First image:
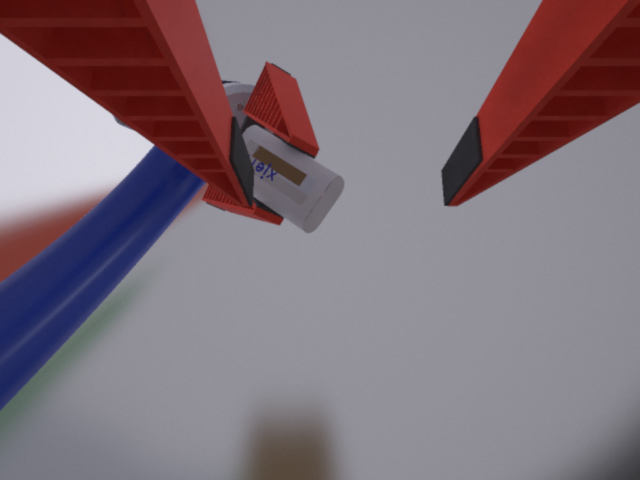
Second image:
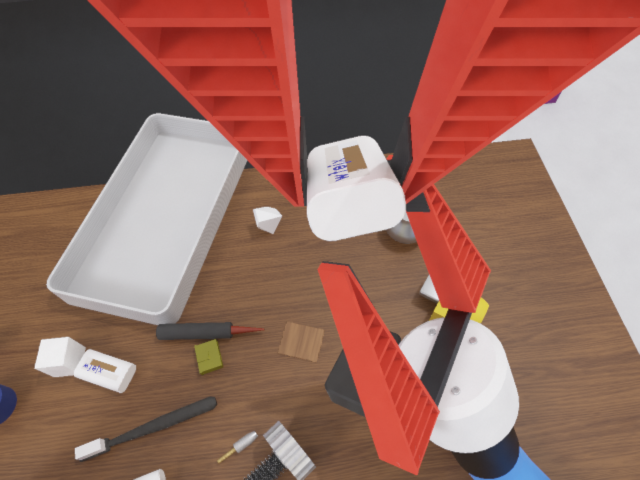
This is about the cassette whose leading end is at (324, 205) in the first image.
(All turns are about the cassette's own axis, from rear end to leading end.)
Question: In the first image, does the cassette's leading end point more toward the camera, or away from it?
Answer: toward
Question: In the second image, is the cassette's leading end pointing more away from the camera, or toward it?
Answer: away
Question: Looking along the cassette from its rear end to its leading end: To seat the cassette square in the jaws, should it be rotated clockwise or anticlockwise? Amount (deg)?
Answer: clockwise, 13°
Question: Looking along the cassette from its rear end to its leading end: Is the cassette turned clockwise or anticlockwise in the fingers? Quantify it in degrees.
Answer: anticlockwise, 13°
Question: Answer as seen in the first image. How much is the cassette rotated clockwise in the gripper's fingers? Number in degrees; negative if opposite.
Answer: 13
